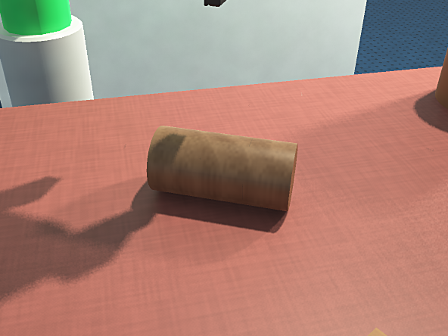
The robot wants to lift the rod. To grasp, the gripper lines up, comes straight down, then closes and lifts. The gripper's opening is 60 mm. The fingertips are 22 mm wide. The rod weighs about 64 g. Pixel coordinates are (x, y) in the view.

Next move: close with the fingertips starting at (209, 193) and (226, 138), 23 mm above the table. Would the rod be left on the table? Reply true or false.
false
